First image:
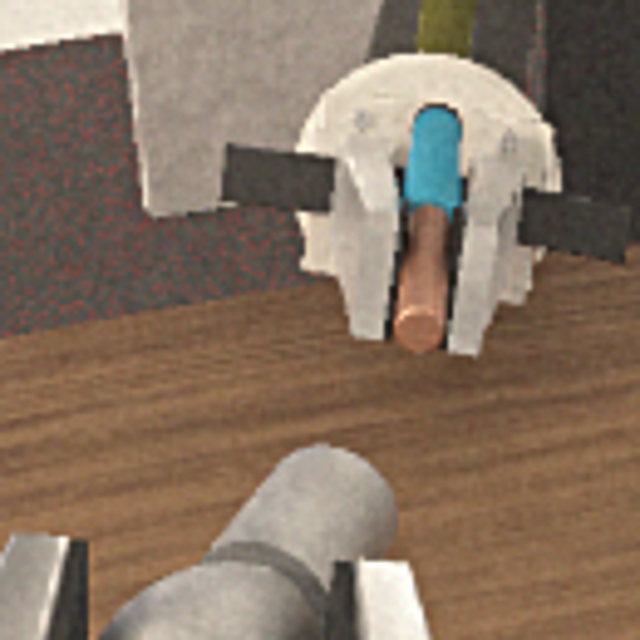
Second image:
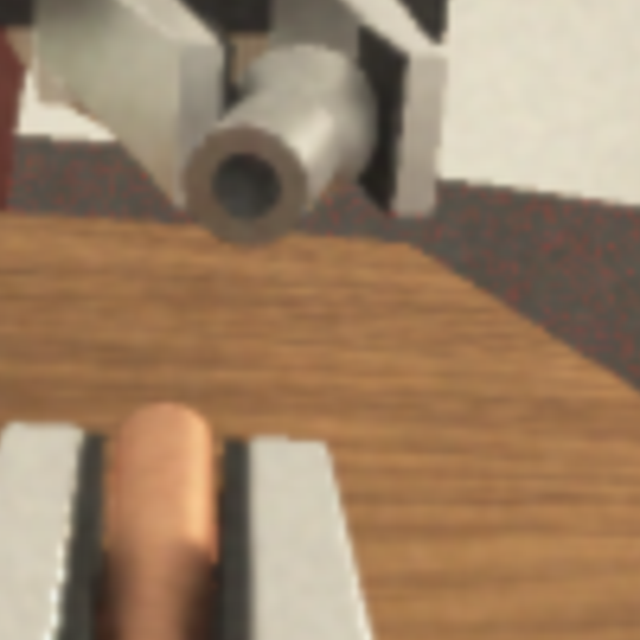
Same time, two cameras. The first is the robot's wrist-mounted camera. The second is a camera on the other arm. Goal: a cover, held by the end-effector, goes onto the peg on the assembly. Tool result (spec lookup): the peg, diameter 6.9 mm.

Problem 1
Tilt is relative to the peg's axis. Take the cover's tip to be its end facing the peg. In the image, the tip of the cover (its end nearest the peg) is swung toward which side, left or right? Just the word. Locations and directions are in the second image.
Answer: left
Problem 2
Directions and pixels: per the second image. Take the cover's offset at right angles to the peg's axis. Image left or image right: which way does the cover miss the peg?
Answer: Image right
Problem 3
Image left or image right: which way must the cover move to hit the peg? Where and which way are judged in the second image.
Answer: Image left
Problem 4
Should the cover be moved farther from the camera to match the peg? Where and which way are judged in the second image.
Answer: Yes
